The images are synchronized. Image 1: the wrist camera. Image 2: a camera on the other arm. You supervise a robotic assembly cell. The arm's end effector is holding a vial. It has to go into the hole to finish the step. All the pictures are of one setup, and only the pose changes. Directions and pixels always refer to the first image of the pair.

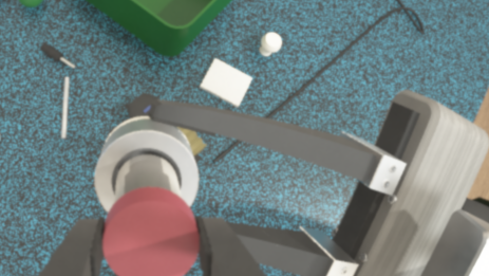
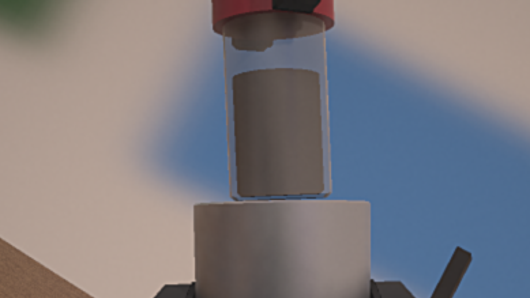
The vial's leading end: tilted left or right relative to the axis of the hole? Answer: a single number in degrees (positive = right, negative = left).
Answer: -1.6
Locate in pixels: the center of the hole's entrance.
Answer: [146, 181]

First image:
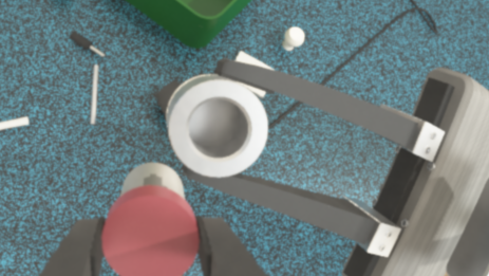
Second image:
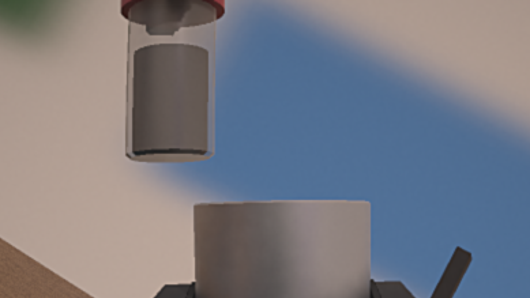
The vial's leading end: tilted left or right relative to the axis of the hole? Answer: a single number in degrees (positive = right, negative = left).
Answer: 1.3
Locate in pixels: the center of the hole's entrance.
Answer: [219, 129]

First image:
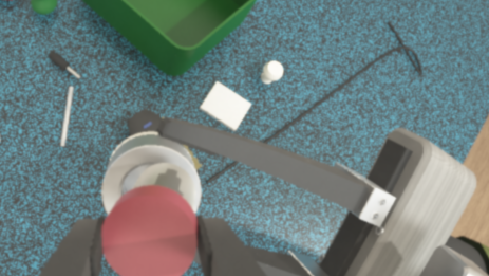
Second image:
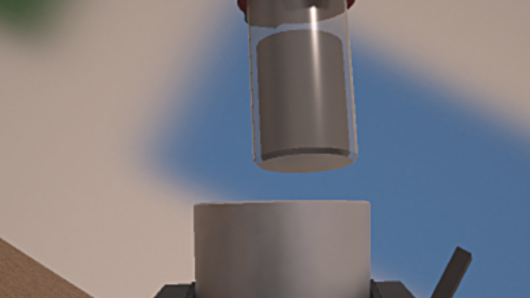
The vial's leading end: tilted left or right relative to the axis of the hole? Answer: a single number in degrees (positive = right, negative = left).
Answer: 7.4
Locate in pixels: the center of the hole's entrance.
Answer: [151, 194]
